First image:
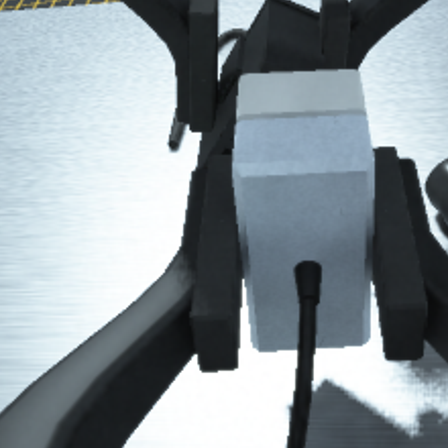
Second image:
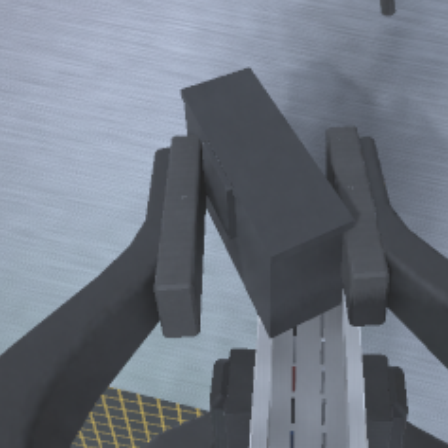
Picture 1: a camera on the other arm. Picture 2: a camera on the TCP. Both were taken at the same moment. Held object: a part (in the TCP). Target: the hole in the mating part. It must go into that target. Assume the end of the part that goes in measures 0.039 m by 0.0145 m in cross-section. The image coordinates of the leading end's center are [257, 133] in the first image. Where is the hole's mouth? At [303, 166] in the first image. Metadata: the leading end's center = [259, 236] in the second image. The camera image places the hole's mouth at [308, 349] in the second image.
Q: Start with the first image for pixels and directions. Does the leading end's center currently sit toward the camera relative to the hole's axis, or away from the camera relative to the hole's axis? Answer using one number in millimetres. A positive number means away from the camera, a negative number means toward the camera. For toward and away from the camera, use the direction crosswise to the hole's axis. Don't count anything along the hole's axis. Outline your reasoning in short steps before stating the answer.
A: The first image: leading end at [257, 133], hole at [303, 166]
The second image: leading end at [259, 236], hole at [308, 349]
Let g be the gap along the axis, d the offset away from the first image's camera, and s the offset to the right in the first image
s ≈ -9.6 mm
In the first image it looks 7.8 mm out along the axis: 0.69 g - 0.72 d - 0.03 s = 7.8
In the second image it looks 19.5 mm out along the axis: 0.48 g + 0.87 d + 0.06 s = 19.5
Solving: g = 22.2 mm, d = 10.8 mm
Answer: 10.8
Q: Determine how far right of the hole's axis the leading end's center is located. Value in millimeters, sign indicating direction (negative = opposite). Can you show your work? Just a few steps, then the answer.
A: Leading end at [257, 133], hole at [303, 166]
Gap along the axis ≈ 21.9 mm
Pushed straight in, it lands at [254, 207]
Its miss has a component of 48.9 px left
Scale that way ≈ 5.1 px/mm
Offset = 48.9 / 5.1 = 9.6 mm
Answer: -9.6
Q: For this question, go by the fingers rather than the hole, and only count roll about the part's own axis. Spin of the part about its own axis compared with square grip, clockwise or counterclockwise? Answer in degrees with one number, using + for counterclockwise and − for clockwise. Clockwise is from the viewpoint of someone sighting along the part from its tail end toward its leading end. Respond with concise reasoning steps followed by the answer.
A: Across its leading end, its midline runs from [228, 122] to [286, 143]
Square in the fingers, that would run from [225, 132] to [289, 134]
So it's rolled about 23° counterclockwise
Answer: 23
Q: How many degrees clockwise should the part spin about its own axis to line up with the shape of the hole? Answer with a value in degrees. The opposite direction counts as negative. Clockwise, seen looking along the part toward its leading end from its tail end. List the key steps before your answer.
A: Across its leading end, its midline runs from [228, 122] to [286, 143]
Matched to the hole, that would run from [225, 134] to [289, 132]
So it's rolled about 29° counterclockwise
Answer: 29
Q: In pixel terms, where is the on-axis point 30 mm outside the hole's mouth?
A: [299, 73]
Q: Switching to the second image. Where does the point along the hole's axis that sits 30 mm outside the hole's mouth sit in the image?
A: [310, 258]
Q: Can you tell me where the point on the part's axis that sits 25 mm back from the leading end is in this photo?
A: [258, 151]
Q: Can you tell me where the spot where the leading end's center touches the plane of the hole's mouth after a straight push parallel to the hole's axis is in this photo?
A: [262, 300]
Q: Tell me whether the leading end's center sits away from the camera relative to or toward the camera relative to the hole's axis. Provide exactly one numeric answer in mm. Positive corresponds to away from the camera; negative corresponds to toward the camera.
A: 10.8
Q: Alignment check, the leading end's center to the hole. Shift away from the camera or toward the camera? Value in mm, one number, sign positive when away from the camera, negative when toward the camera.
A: -10.8
